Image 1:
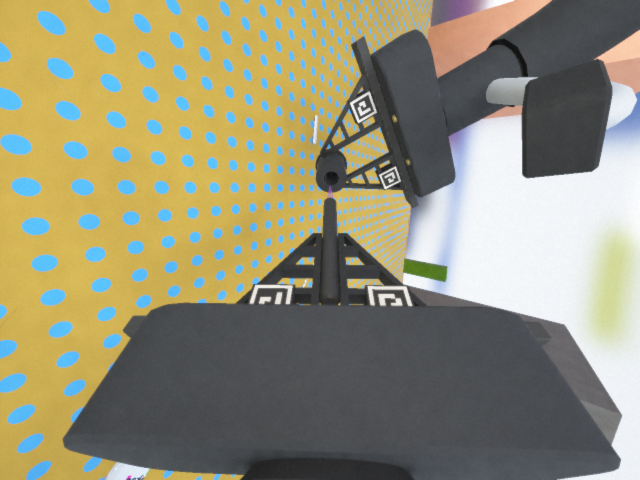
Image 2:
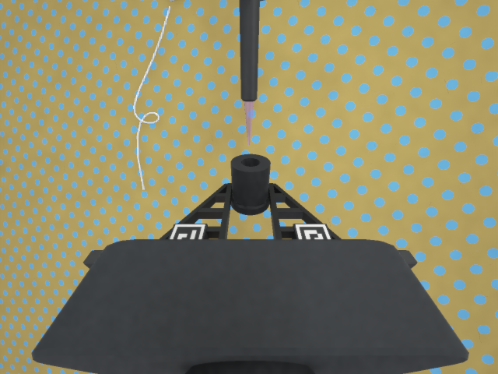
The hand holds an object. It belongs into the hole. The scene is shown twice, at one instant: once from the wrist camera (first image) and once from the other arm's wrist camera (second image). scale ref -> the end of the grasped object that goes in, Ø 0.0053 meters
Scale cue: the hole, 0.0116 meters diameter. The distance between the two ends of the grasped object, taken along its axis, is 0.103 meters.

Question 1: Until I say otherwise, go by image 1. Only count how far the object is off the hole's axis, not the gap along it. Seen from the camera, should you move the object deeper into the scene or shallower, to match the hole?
Shallower
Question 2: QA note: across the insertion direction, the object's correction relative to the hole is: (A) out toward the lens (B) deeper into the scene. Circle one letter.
A
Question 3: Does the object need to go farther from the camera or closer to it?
Closer to the camera, by 1.8 mm.
